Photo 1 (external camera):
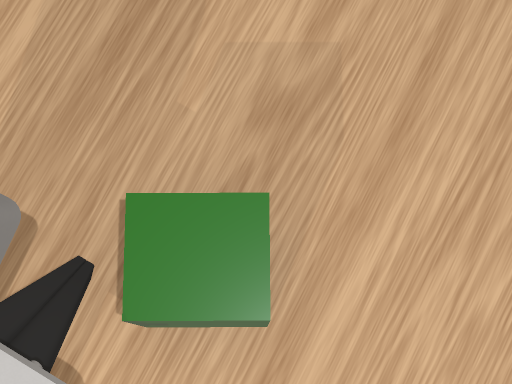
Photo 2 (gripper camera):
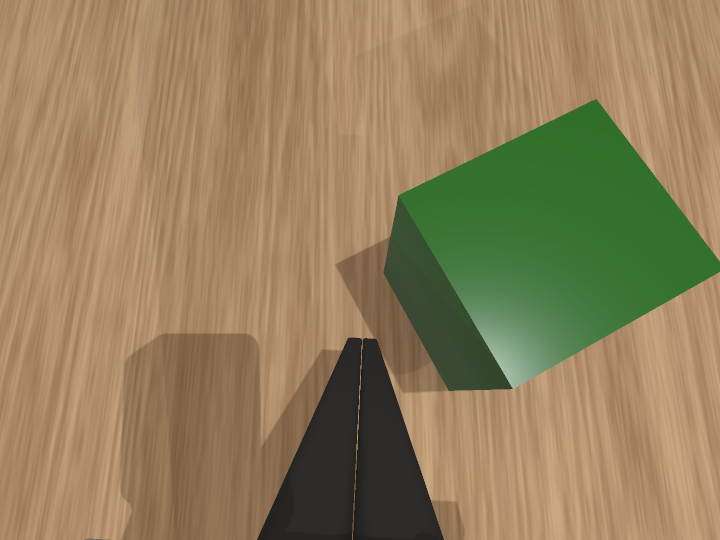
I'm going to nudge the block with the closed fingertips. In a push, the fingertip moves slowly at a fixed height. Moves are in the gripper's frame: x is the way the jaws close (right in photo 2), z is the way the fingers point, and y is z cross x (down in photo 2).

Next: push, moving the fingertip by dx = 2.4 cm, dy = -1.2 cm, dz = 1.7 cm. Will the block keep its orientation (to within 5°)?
No

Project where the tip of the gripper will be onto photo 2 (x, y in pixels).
[444, 283]

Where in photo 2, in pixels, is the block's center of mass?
[509, 271]
